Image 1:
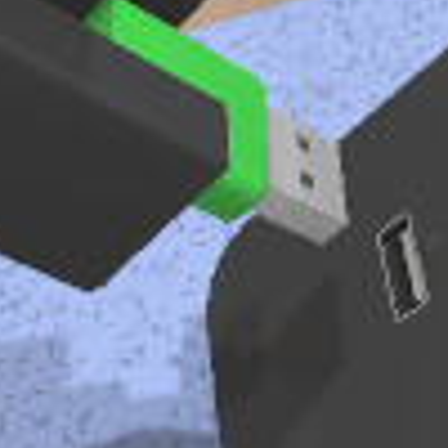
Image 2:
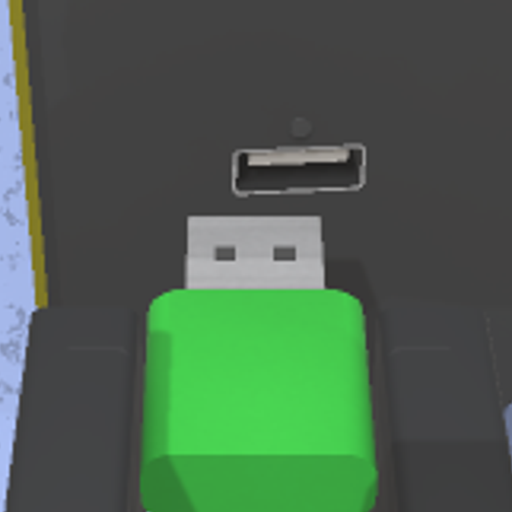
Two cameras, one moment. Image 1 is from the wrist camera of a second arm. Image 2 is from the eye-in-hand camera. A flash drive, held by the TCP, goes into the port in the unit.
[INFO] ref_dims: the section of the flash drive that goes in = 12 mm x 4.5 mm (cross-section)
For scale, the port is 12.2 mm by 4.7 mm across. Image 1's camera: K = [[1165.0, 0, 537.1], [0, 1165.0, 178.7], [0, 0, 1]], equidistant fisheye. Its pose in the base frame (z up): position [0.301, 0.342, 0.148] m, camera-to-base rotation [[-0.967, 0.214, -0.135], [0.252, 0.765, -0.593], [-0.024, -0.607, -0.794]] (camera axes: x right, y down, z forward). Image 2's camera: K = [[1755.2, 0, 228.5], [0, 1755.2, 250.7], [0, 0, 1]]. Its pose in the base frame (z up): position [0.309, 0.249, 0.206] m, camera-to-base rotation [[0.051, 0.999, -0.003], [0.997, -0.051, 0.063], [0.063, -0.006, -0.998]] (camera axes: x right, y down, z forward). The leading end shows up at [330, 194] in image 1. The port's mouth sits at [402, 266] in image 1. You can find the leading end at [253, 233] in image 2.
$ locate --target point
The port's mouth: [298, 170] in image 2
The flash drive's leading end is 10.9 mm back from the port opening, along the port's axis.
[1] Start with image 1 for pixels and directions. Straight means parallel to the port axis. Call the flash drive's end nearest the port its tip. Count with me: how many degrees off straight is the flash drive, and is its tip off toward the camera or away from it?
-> 3 degrees, toward the camera.
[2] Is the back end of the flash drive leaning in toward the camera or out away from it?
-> away
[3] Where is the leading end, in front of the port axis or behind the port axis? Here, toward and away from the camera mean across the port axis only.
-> Behind
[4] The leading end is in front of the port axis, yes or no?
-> No
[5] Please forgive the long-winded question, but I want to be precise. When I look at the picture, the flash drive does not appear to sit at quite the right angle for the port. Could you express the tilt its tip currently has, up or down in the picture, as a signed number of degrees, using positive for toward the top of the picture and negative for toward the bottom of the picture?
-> -3°
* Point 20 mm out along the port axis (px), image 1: [266, 211]
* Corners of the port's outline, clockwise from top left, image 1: [379, 235], [406, 214], [426, 300], [398, 321]
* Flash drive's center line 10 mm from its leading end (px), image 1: [260, 157]
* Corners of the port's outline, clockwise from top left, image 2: [236, 153], [362, 147], [360, 186], [236, 192]
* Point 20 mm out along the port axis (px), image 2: [324, 304]
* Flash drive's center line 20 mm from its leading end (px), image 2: [256, 383]
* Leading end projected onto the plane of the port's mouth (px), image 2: [243, 163]
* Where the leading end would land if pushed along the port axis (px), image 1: [400, 224]
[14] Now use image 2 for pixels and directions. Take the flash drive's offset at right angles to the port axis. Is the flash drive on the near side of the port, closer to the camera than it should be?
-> Yes
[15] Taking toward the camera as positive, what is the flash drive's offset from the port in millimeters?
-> 1.9 mm
